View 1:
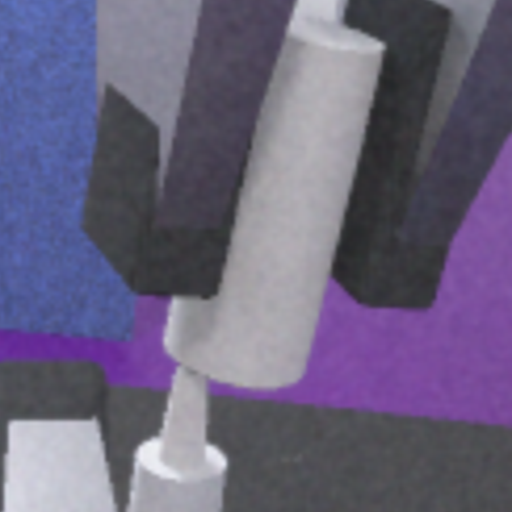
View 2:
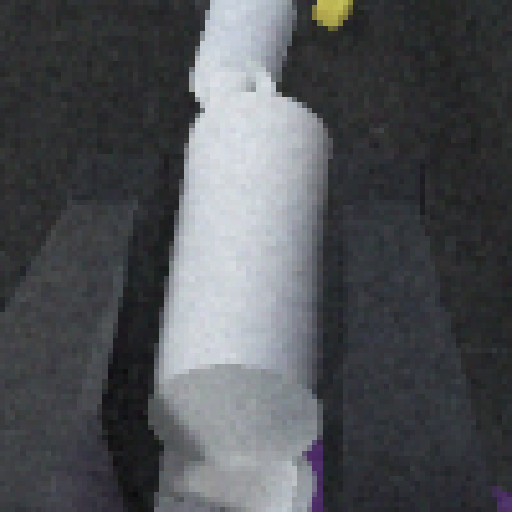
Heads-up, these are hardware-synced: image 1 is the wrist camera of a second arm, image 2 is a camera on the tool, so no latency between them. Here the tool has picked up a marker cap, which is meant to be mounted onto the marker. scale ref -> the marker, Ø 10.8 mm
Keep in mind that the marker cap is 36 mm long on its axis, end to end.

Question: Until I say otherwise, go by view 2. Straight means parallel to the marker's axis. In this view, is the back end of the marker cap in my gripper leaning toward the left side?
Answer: No
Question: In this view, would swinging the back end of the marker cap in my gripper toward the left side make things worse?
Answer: No
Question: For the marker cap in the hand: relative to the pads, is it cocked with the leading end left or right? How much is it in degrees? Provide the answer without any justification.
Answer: 0°
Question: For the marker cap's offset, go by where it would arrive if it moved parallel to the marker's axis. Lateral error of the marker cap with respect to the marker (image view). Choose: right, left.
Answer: Right
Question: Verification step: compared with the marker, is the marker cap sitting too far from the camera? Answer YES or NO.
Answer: NO
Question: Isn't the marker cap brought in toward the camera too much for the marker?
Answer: Yes
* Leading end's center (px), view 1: x=233, y=357
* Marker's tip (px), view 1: x=192, y=370
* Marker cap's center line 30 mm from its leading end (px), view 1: x=295, y=89
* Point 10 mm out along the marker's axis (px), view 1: x=202, y=283
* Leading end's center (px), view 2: x=260, y=146
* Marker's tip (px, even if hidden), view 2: x=216, y=145
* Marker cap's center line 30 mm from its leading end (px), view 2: x=240, y=362
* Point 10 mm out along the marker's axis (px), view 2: x=199, y=206
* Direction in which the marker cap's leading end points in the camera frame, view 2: [0.00, -0.72, 0.70]
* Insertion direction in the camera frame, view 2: [0.09, -0.70, 0.71]
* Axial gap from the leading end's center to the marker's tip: 0.8 mm
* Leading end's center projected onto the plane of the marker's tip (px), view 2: x=261, y=141
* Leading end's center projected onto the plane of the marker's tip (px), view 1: x=232, y=364
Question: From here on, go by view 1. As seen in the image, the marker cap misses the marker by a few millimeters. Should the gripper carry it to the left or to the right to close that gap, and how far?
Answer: To the left, 4.2 mm
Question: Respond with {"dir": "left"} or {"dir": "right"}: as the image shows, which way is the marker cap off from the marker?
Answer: {"dir": "right"}
